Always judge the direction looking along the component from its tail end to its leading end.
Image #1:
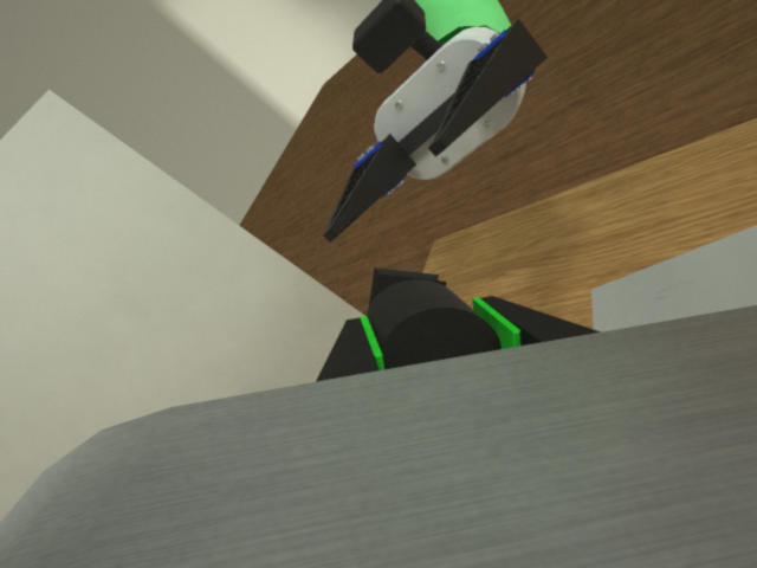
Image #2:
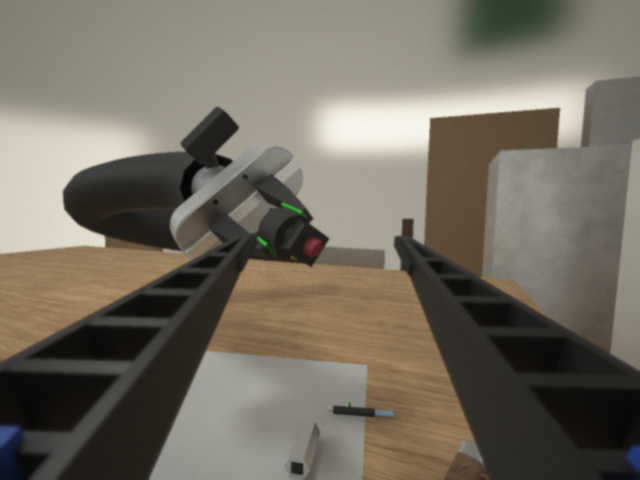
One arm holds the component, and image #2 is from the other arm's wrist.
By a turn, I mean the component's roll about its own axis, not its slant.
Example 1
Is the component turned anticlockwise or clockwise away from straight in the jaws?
Clockwise
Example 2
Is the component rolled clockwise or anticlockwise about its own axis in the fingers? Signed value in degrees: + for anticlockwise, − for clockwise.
-16
